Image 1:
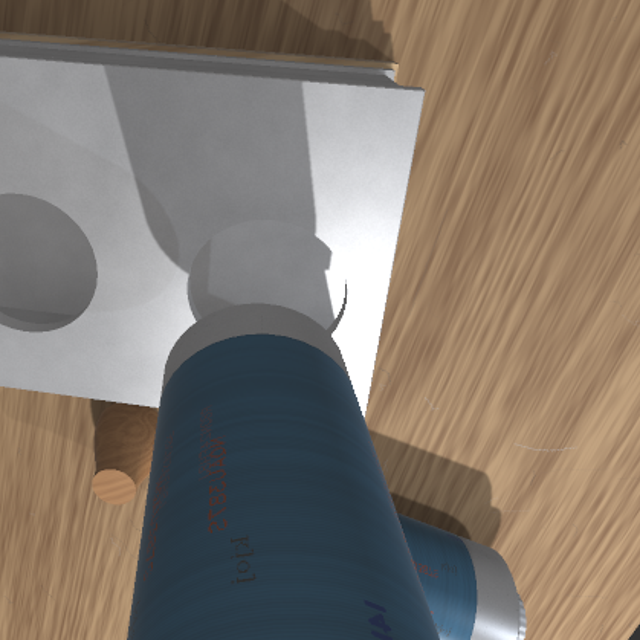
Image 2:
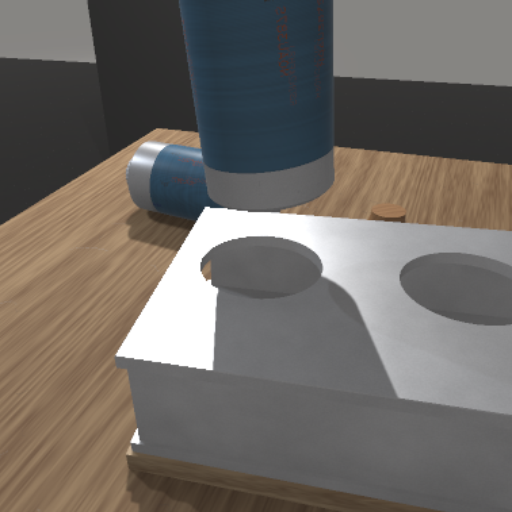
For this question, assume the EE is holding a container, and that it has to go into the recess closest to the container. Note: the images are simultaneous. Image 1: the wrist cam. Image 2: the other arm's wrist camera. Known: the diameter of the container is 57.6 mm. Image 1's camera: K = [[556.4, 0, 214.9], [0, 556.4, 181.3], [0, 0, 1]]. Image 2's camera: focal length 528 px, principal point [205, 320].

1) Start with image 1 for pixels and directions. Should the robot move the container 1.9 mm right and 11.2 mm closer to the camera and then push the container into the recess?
Not yet. Tilt the container's tail end 7° left, pivoting on its leading end. Then make that move, and push it straight in.
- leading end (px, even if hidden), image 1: [254, 378]
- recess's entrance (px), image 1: [265, 293]
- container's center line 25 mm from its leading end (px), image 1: [260, 438]
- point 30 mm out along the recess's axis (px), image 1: [262, 340]
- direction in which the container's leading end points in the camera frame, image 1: [0.00, -0.33, 0.94]
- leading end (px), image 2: [270, 187]
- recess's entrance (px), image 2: [260, 264]
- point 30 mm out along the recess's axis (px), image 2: [262, 207]
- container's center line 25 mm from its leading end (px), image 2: [265, 132]
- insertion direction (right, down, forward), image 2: [0.04, 0.80, 0.60]
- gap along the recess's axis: 34.8 mm
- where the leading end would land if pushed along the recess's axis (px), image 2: [267, 253]
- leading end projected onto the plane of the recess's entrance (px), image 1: [258, 319]
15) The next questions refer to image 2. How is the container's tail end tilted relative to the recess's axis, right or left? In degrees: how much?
6° left
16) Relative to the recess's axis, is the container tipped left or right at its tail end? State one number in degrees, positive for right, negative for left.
-6
